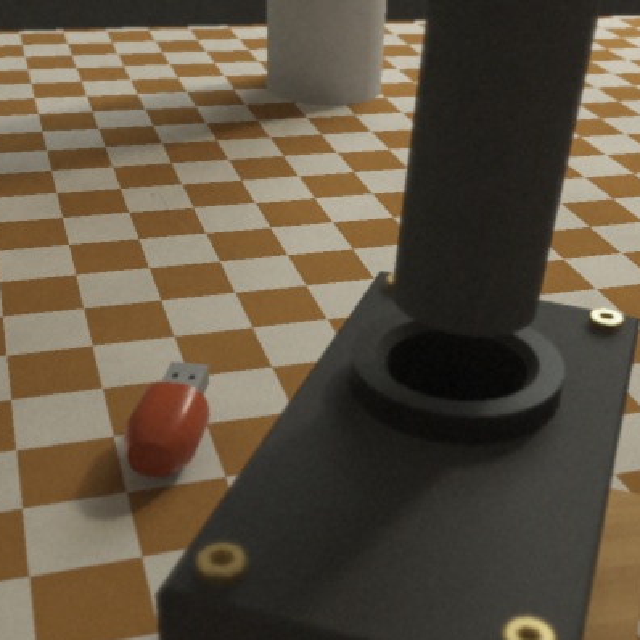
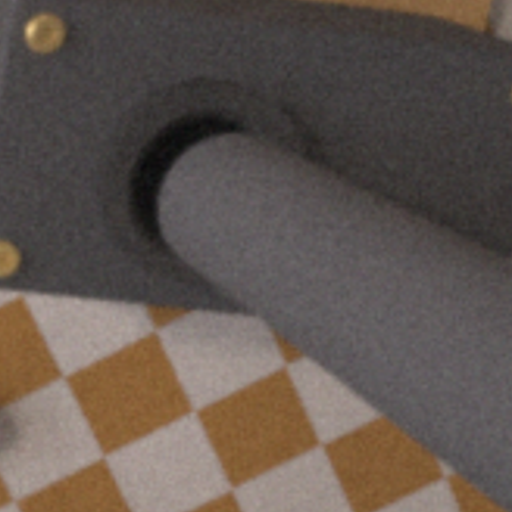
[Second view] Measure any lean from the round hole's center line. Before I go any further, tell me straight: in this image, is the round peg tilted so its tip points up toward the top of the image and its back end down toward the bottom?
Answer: No
